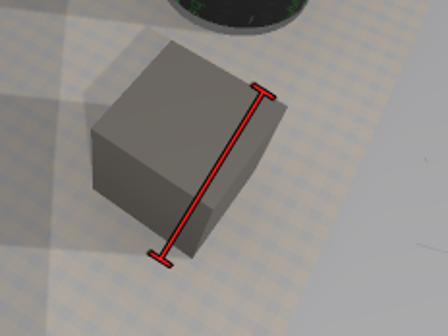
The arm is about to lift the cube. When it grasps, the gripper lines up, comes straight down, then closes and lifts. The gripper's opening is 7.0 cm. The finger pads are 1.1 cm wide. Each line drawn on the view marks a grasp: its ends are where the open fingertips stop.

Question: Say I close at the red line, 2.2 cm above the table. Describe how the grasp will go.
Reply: It's held firmly, and lifts cleanly.
